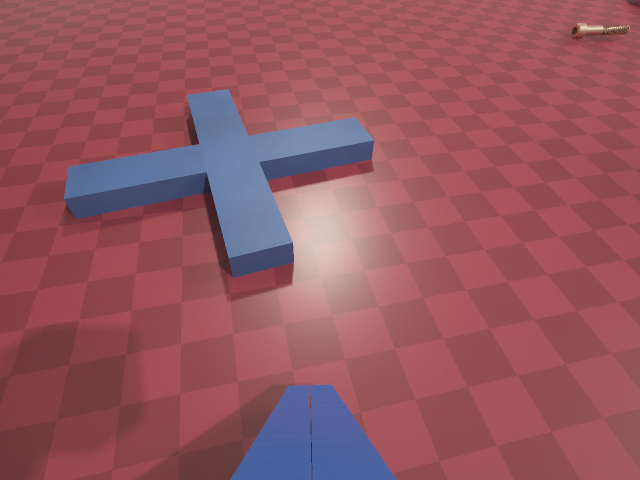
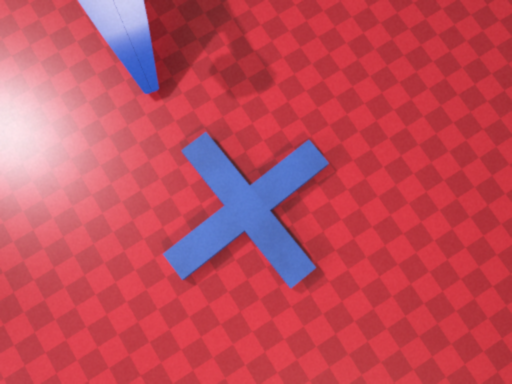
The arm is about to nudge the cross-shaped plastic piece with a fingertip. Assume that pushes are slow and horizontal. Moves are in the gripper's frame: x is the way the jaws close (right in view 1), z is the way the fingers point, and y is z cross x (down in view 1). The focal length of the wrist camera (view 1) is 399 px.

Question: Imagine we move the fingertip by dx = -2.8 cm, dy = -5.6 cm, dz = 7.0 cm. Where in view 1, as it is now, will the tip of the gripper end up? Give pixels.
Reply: (246, 209)

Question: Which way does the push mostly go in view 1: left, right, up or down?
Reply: up

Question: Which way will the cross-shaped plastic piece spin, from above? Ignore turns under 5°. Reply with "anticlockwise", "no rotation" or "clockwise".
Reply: no rotation

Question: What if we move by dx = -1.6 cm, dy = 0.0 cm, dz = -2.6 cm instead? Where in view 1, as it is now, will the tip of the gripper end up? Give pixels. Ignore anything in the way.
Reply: (245, 456)

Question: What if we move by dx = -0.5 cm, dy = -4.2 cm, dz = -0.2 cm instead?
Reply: (290, 268)
